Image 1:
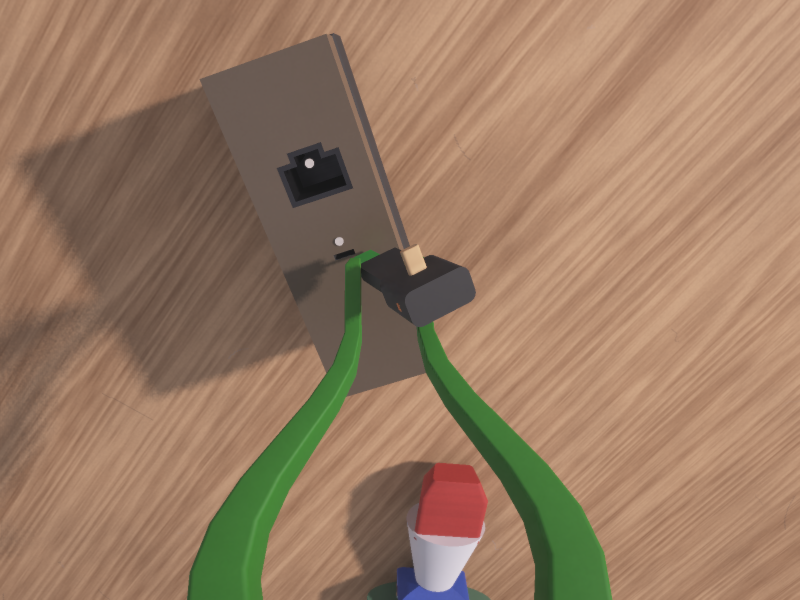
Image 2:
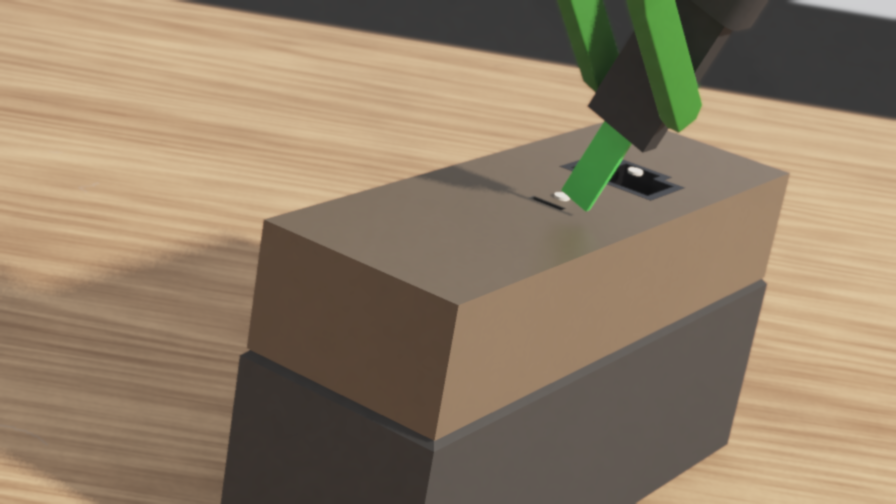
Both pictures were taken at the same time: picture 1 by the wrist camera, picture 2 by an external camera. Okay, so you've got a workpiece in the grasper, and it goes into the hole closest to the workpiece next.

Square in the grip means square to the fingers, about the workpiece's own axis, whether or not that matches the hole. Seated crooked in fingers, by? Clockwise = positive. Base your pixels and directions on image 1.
-19.6°
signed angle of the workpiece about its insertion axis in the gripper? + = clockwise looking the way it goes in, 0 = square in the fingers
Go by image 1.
-19.6°
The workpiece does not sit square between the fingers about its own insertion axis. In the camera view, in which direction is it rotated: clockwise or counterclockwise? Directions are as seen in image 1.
Counterclockwise
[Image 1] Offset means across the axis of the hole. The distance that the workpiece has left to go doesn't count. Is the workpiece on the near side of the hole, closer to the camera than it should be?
Yes
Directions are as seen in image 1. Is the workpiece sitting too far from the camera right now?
No
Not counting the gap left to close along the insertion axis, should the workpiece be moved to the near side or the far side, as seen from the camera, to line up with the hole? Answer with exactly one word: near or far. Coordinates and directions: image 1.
far
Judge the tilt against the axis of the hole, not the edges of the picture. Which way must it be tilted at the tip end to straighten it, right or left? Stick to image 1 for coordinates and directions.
right
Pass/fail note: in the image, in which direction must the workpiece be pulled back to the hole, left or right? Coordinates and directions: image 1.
Left
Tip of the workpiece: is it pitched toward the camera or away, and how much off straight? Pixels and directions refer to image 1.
Away, 11.2°
